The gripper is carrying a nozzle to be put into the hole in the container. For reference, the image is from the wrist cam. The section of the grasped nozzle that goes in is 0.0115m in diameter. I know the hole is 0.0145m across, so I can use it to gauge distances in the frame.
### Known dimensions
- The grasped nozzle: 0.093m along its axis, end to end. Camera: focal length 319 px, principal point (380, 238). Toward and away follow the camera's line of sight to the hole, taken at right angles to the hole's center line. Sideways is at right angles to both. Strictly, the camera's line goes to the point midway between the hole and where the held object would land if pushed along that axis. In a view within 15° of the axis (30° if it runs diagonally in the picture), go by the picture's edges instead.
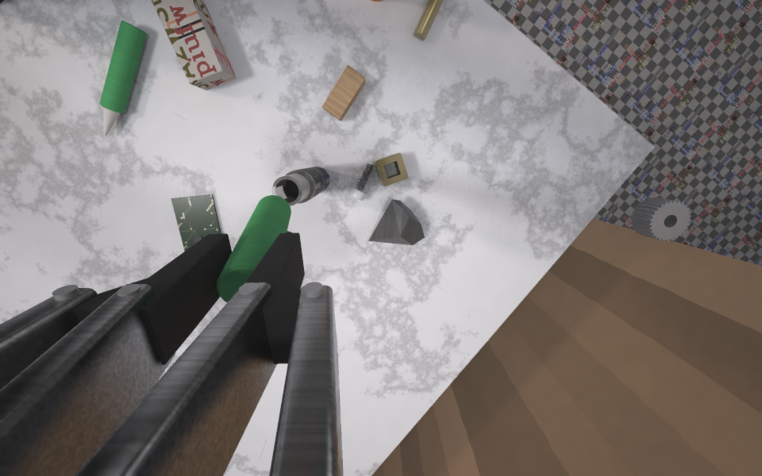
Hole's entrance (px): (287, 191)
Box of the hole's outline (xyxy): [275, 179, 298, 203]
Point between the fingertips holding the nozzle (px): (257, 255)
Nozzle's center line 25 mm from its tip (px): (273, 211)
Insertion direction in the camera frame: [-0.02, -0.25, 0.97]
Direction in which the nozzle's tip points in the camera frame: [-0.16, -0.43, 0.89]
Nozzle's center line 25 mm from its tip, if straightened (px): (265, 201)
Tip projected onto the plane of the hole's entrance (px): (285, 193)
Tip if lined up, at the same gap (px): (281, 193)
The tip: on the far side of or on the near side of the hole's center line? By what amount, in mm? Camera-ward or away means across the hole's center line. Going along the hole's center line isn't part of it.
Far side, 1 mm
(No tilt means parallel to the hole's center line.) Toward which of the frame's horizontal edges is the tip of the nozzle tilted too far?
Toward the top edge
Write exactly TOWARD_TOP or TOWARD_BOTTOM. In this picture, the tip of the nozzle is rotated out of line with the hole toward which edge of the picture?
TOWARD_TOP
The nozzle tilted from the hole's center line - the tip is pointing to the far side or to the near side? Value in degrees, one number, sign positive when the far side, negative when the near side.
+4
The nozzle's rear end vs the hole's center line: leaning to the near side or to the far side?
Near side
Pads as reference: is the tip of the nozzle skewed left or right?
Left
